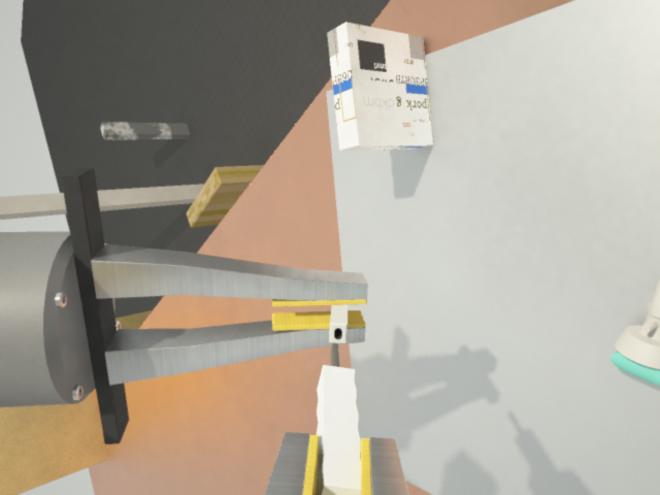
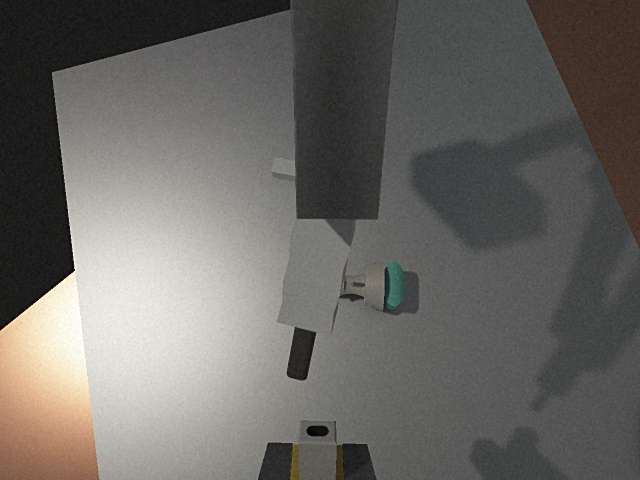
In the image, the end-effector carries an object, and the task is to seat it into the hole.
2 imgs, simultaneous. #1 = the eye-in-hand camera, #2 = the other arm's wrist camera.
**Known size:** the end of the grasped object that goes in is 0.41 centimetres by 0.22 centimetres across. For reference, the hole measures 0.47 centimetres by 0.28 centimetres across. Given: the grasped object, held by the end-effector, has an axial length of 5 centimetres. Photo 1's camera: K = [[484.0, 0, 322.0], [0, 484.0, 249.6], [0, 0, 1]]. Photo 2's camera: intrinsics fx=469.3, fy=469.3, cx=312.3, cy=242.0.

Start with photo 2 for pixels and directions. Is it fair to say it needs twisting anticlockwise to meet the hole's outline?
Yes

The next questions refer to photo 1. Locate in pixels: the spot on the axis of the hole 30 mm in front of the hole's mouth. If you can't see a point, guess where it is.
[334, 386]

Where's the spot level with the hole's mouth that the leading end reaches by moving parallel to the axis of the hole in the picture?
[336, 323]

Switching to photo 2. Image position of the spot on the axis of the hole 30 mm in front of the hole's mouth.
[318, 312]

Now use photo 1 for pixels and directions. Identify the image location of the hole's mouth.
[338, 333]

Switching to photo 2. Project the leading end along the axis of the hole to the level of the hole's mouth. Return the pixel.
[297, 433]

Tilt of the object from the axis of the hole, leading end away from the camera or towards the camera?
towards

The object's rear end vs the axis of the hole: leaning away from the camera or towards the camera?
away

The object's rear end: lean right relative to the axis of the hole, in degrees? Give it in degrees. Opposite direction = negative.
10

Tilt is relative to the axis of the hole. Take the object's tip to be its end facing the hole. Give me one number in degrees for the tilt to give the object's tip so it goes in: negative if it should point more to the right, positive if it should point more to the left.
-10°

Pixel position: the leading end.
[296, 375]

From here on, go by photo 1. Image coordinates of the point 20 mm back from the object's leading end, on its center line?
[336, 396]

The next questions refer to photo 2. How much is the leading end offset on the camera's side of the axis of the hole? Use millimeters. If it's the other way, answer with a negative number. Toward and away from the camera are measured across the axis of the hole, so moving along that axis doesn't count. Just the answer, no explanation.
0.6

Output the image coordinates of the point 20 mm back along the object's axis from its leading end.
[314, 285]

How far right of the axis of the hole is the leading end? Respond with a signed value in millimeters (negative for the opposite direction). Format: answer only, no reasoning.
-4.1

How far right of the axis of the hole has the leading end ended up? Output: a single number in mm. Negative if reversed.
-4.1

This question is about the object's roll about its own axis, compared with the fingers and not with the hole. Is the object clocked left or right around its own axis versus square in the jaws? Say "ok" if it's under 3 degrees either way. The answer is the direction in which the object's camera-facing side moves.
left

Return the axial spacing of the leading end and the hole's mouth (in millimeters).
15.8

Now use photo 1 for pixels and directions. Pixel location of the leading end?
[334, 347]

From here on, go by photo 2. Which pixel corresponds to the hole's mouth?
[317, 430]

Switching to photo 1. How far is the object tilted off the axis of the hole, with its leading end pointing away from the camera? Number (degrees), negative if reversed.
-9
